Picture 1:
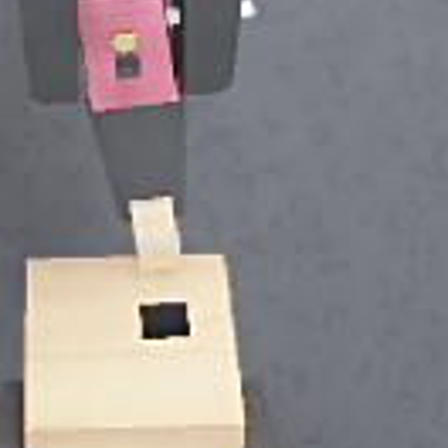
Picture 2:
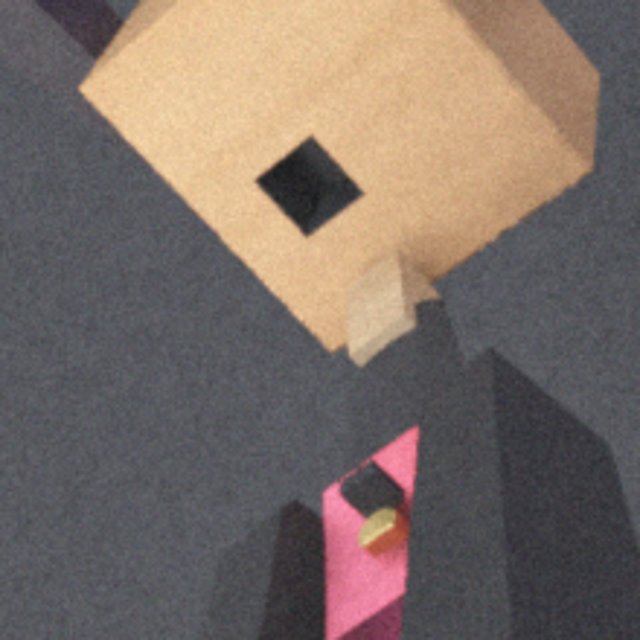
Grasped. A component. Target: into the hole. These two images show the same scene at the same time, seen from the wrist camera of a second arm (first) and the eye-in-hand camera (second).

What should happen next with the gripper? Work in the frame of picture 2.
Swing the component's tail end 9° left and 3° to the far side, pivoting on its tip. Shift the component 7.0 mm left and 4.4 mm to the near side. Then push it straight in.

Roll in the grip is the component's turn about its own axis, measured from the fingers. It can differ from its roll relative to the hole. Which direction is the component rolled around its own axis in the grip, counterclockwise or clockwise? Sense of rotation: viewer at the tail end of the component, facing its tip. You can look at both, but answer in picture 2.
Clockwise
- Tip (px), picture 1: [160, 256]
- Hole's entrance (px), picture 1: [164, 320]
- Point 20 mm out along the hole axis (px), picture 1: [168, 176]
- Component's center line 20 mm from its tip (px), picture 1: [135, 102]
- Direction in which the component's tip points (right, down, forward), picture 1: [0.13, 0.83, 0.54]
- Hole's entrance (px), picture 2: [309, 187]
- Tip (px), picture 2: [392, 290]
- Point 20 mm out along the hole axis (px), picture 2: [246, 349]
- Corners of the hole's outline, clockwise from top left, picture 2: [256, 181], [311, 137], [362, 193], [306, 235]
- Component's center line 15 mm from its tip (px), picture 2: [404, 416]
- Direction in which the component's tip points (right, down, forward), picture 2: [-0.04, -0.54, 0.84]
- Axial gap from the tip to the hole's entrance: 1.3 mm
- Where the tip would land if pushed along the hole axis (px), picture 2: [395, 280]
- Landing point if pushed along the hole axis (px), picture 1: [160, 264]

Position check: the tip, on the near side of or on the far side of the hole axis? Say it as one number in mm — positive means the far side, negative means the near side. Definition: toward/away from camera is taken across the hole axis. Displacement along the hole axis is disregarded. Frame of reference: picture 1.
+8.3

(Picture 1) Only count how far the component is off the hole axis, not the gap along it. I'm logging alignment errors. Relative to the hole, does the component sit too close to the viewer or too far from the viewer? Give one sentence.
It sits too far from the viewer.

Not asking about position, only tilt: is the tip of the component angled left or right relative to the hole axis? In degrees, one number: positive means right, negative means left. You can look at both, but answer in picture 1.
+8

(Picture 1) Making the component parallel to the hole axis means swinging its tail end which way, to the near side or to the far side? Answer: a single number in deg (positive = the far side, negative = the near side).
-5

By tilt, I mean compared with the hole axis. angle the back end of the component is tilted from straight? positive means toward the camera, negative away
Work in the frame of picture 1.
-5°
